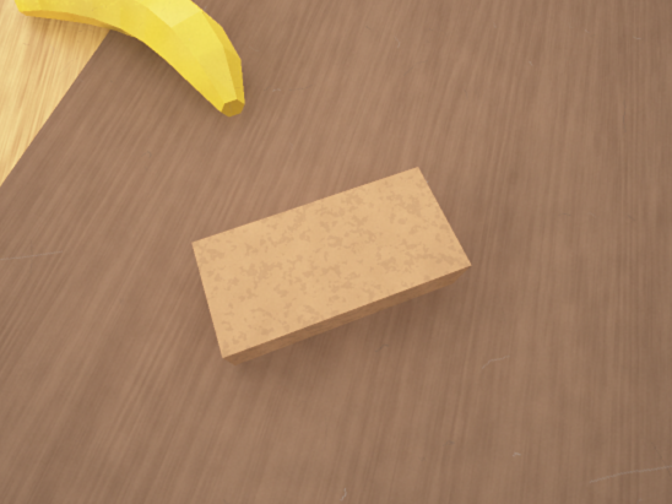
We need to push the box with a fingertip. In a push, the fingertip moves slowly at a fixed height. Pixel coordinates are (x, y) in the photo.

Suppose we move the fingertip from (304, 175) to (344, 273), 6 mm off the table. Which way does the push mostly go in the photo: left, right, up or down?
down

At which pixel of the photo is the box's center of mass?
(328, 263)

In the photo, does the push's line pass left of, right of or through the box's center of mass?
Right of it

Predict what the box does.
It slides, and turns clockwise by about 20° (seen from above).
